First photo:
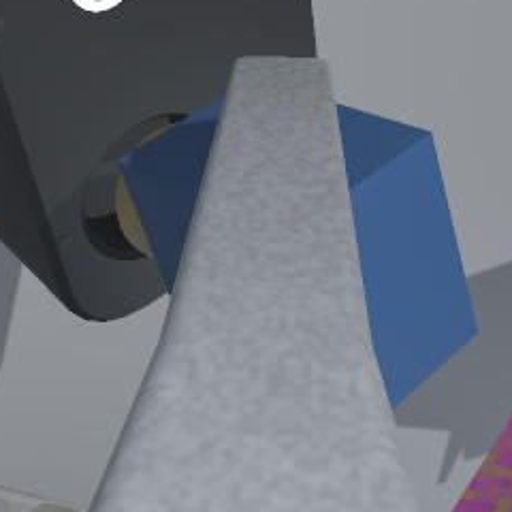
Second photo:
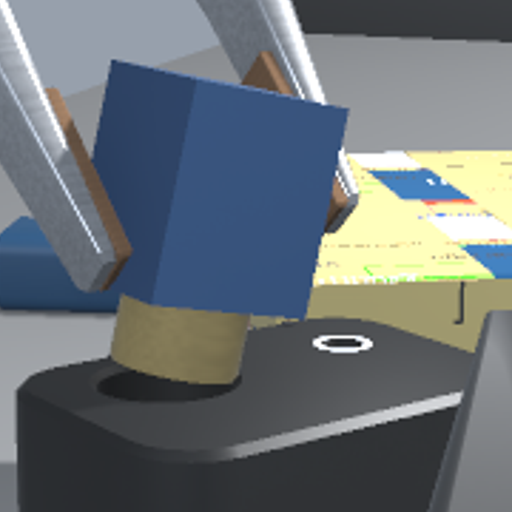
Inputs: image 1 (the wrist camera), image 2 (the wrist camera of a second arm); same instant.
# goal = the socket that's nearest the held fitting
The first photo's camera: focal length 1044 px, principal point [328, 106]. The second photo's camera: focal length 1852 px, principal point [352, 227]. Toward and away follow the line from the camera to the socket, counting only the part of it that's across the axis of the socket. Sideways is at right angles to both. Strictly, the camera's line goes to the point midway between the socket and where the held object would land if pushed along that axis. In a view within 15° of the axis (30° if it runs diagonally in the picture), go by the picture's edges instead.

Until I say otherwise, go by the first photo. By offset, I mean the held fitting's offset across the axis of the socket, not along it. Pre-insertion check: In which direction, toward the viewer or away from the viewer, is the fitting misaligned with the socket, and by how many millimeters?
Away from the viewer, 1 mm

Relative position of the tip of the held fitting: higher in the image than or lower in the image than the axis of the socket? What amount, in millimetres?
higher, 2 mm

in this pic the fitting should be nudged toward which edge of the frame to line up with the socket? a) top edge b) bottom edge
b

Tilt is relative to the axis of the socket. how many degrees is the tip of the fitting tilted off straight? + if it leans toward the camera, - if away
-11°

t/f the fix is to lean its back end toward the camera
false

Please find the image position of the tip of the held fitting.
[174, 188]

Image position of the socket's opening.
[154, 187]

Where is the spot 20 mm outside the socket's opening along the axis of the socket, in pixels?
[248, 262]

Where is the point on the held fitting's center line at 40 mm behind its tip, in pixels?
[383, 287]

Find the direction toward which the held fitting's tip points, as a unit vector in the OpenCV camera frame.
[-0.65, -0.20, 0.73]

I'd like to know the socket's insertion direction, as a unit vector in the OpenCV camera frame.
[-0.67, -0.40, 0.62]

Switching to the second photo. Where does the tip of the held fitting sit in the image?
[173, 368]

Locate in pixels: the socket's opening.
[166, 379]

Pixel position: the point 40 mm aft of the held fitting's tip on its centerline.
[229, 91]

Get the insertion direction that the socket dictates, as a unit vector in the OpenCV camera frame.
[-0.02, 0.98, 0.21]

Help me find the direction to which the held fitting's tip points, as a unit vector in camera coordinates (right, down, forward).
[-0.21, 0.98, 0.08]

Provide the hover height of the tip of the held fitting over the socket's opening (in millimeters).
2 mm

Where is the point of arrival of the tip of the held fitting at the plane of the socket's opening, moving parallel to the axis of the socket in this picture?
[173, 382]

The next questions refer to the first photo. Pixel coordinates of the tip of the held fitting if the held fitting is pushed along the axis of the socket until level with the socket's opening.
[165, 181]

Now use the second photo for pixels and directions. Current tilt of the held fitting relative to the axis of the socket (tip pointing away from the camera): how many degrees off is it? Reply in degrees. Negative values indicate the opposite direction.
-6

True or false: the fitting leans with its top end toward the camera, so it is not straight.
False
